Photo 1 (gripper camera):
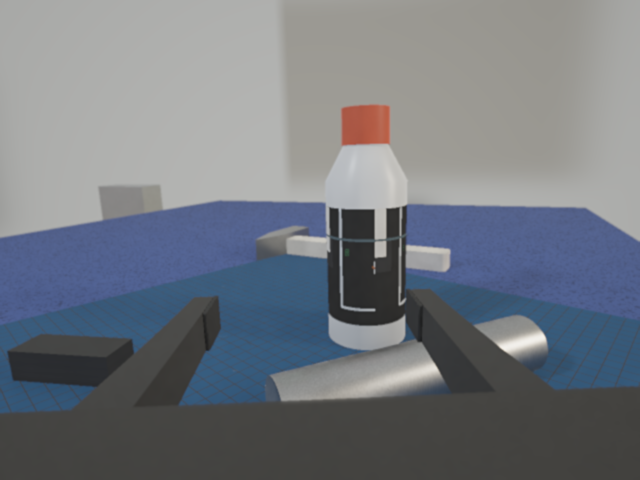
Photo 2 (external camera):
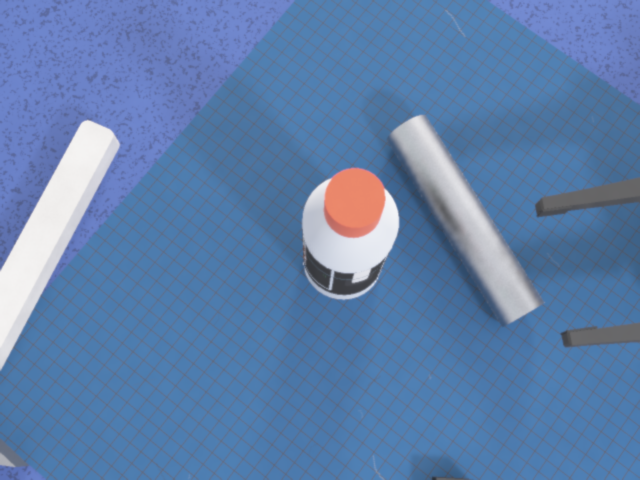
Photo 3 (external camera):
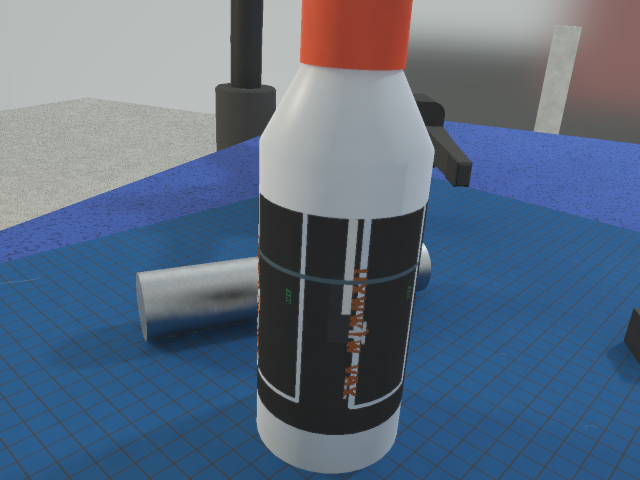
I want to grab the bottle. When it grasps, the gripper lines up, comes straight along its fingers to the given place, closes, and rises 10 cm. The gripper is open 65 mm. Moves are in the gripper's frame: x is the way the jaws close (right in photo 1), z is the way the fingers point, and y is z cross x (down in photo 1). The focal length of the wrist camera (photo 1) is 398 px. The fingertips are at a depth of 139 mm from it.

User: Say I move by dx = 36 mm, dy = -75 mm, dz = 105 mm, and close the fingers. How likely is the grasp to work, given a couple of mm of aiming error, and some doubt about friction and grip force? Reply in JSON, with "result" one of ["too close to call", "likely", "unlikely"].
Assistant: {"result": "likely"}

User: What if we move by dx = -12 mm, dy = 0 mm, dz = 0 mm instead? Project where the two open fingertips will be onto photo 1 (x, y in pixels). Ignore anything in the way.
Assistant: (186, 313) and (372, 306)

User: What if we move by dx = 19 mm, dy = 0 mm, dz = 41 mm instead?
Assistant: (281, 276) and (424, 271)
